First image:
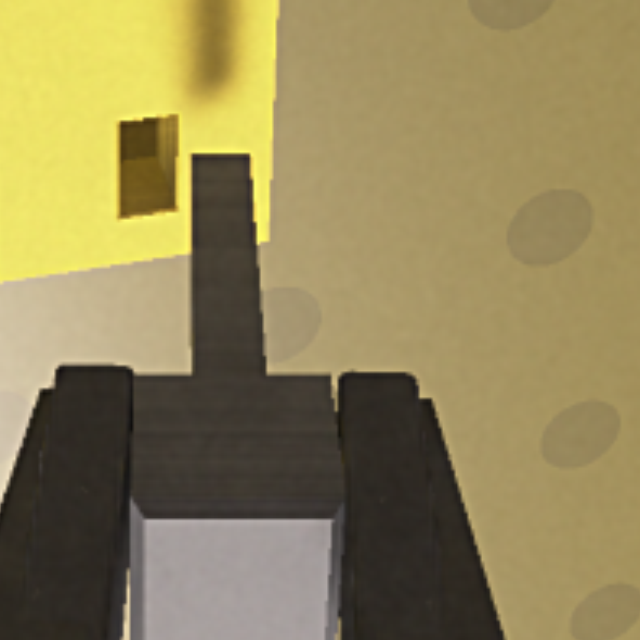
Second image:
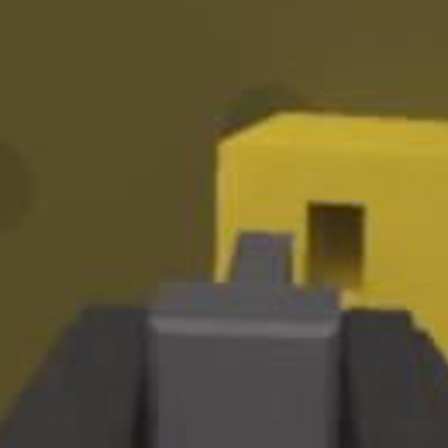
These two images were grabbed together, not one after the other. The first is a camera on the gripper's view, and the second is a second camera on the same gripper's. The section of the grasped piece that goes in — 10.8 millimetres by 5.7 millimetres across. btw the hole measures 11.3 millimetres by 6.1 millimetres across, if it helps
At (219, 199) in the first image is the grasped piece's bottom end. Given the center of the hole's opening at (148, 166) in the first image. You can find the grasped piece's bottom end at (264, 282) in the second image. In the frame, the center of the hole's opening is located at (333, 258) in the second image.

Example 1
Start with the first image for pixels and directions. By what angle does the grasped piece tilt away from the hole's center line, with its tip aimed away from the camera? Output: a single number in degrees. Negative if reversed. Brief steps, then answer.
If it were straight, the grasped piece would be seen about 40° from end-on
It's seen about 36° from end-on
Its tail end leans 40 - 36 = 4° nearer to the camera, so its tip points further from the camera
Answer: 4
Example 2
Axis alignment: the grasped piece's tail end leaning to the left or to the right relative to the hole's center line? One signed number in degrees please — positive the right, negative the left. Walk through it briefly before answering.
Tip at (219, 199)
30 mm back along its center line: (229, 428)
If it were straight, that would be at (316, 422)
The difference has a component of 82.9 px to the left
At about 12.51 px/mm, that's 82.9 / 12.51 = 6.6 mm
Its tail end leans asin(6.6 / 30) = 13° that way, so its tip points to the right
Answer: -13
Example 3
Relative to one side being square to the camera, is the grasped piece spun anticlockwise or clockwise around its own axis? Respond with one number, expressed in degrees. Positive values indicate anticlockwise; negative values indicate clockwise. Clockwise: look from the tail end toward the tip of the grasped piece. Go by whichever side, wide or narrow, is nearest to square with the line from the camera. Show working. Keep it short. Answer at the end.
Across its tip, its midline runs from (189, 199) to (249, 199)
Square to the camera, that would run from (190, 200) to (249, 197)
So it's rolled about 3° clockwise
Answer: -3
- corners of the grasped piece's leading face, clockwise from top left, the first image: (190, 151), (250, 151), (247, 245), (189, 245)
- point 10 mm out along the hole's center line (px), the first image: (172, 228)
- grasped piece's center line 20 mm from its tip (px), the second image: (255, 333)
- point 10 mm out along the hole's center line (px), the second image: (309, 278)
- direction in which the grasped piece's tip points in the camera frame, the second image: [0.14, -0.22, 0.97]
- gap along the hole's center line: 8.4 mm
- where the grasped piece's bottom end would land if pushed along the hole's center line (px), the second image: (286, 266)
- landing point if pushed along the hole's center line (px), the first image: (197, 149)
